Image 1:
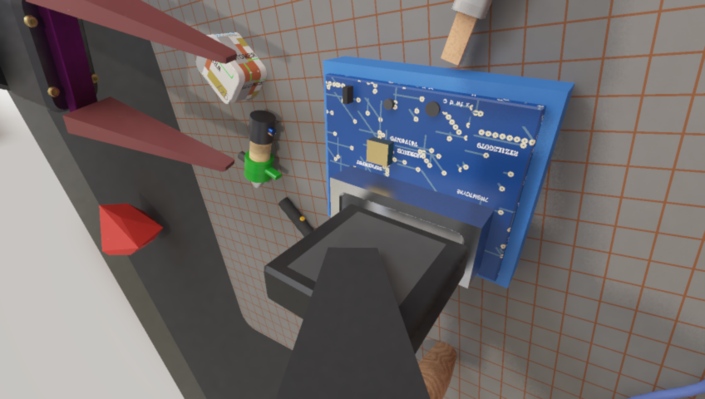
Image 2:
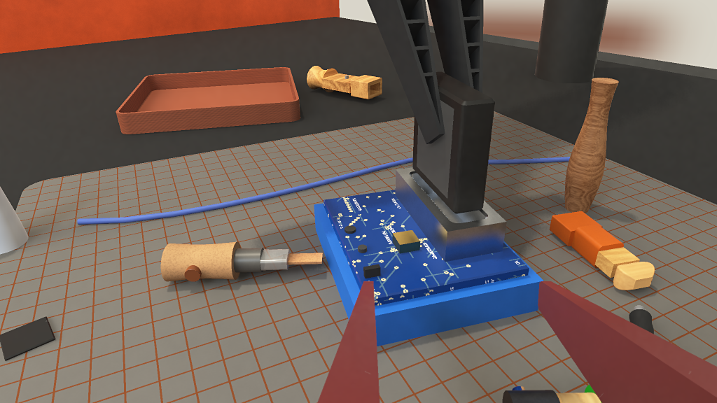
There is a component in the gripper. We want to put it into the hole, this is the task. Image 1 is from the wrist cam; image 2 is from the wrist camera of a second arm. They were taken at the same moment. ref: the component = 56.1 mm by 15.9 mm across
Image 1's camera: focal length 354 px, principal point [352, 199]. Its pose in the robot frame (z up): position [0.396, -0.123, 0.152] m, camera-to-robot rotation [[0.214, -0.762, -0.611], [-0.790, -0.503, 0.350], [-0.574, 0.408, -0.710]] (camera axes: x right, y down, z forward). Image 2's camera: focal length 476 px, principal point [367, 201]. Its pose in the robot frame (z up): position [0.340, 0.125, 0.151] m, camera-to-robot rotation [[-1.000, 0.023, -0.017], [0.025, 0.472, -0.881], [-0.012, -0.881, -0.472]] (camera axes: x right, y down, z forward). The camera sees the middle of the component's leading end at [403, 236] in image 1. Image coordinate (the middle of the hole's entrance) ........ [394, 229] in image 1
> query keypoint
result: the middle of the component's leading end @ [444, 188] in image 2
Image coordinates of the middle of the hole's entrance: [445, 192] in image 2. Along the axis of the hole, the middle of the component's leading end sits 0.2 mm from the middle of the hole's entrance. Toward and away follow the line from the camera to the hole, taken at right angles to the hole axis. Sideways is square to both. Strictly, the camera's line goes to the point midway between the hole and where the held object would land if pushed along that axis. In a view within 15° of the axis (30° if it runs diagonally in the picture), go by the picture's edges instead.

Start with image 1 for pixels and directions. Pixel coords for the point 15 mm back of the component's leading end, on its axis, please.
[385, 255]
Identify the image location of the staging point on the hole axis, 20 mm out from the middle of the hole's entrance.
[369, 253]
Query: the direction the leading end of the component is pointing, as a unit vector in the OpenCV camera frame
[0.57, -0.41, 0.71]
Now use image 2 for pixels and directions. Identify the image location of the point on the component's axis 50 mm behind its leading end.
[451, 93]
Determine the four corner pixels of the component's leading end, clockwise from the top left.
[414, 169], [435, 166], [480, 209], [455, 213]
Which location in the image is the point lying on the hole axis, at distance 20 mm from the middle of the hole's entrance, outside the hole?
[447, 156]
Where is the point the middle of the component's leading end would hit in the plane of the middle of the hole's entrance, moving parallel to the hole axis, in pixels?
[444, 188]
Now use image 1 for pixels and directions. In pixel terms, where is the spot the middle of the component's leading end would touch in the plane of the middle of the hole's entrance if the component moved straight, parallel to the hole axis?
[403, 236]
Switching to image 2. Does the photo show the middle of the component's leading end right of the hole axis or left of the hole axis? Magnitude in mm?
left, 0.5 mm
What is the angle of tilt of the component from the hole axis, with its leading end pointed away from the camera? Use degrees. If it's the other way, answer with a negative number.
0
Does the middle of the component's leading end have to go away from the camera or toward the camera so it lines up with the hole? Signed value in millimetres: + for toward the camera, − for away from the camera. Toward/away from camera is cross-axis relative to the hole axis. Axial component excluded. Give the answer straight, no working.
4.9
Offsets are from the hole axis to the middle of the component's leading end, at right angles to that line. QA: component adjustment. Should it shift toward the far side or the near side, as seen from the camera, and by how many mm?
Near side, 4.9 mm
